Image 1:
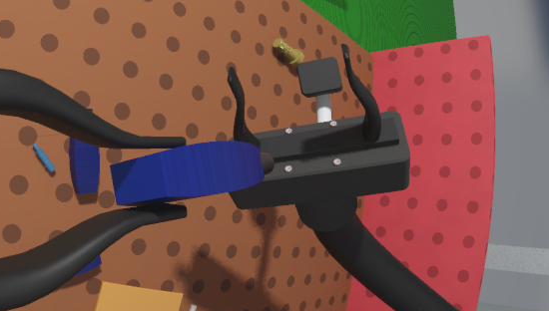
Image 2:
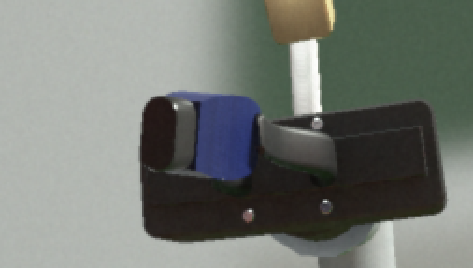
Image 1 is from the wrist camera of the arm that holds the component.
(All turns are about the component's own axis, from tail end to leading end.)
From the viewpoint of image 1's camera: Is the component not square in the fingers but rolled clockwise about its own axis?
No
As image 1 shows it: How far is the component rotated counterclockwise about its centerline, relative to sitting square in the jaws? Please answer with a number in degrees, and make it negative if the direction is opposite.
12
